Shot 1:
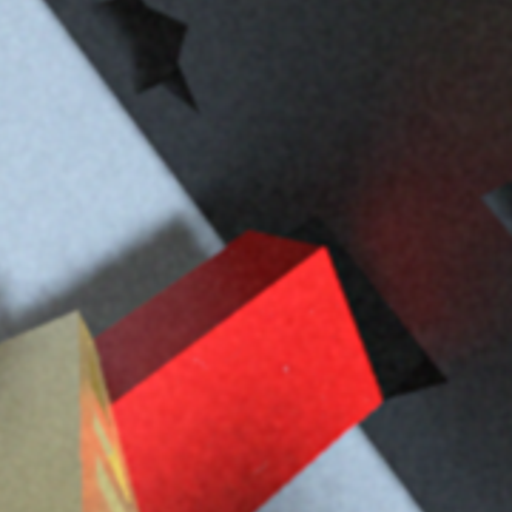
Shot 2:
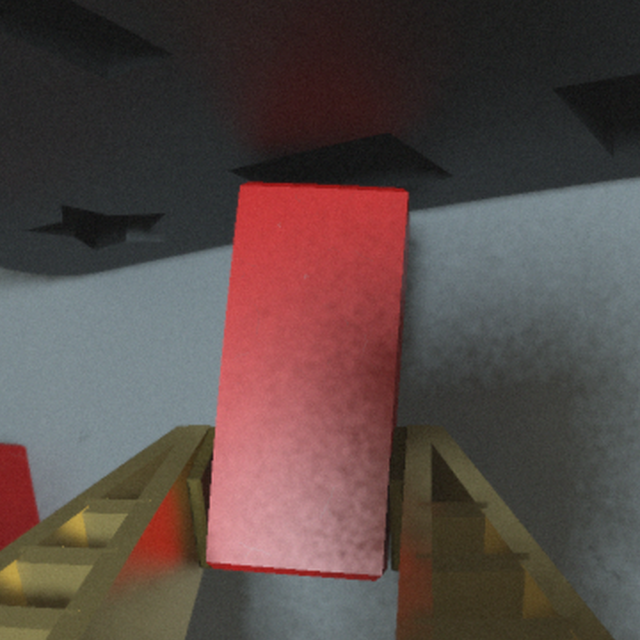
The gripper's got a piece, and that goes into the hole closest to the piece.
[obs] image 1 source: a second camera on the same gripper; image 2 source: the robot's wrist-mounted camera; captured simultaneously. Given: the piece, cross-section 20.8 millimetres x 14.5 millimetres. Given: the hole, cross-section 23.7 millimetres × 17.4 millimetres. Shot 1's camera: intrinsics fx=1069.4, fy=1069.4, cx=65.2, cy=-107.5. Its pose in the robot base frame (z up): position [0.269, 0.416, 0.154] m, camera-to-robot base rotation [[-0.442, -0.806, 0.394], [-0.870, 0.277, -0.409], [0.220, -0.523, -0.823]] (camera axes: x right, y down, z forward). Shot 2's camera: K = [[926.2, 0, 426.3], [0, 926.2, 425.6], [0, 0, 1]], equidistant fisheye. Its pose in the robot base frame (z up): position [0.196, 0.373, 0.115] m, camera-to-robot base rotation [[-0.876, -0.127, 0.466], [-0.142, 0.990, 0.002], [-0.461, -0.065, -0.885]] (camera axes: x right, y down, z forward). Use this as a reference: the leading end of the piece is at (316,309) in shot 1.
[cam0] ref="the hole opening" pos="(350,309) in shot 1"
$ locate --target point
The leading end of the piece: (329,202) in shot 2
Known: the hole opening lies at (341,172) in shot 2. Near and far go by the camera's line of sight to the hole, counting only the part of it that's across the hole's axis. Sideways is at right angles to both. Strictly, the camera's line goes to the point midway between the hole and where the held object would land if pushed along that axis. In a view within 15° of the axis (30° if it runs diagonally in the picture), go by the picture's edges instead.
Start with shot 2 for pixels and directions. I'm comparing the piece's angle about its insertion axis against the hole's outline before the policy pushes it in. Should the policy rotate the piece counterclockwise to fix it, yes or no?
Yes.
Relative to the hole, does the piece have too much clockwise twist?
Yes.
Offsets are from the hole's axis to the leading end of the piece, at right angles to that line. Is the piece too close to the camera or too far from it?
Too far
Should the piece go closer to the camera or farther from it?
Closer
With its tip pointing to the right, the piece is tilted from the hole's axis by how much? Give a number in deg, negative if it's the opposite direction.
4
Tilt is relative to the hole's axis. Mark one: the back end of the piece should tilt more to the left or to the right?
right
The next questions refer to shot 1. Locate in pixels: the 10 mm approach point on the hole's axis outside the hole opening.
(297,357)
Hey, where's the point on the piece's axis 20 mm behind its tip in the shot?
(202,398)
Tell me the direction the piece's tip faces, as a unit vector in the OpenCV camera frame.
[0.80, -0.34, 0.49]
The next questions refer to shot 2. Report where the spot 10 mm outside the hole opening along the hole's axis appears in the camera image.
(340,246)
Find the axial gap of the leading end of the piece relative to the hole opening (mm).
3.3
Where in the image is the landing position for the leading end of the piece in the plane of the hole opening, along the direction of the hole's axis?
(330,178)
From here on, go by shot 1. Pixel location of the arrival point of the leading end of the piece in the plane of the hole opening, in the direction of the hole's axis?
(333,294)
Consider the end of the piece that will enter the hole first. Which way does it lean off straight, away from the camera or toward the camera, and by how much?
Away from the camera, 3°
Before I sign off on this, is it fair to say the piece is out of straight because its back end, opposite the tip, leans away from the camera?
No
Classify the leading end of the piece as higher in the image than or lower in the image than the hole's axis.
Higher
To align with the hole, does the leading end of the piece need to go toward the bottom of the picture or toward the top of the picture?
Down
